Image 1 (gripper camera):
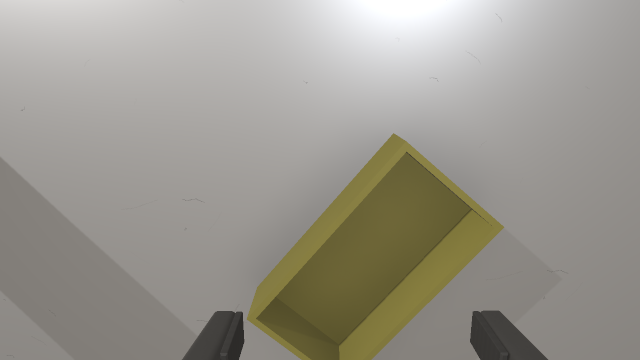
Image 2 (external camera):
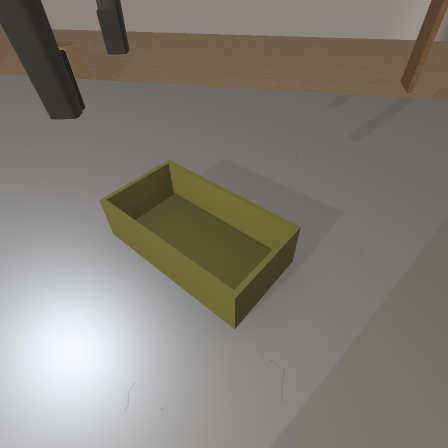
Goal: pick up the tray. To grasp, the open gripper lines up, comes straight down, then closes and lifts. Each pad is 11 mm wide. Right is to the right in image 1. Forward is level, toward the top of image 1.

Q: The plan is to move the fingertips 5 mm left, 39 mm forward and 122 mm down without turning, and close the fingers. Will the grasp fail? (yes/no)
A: yes

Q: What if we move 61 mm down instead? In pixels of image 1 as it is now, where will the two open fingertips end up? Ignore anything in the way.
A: [269, 249] and [422, 248]

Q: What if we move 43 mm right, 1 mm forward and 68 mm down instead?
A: [362, 242] and [510, 241]

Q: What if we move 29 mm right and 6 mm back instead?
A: [336, 344] and [561, 343]

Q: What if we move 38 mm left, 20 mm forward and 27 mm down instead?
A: [152, 233] and [344, 232]
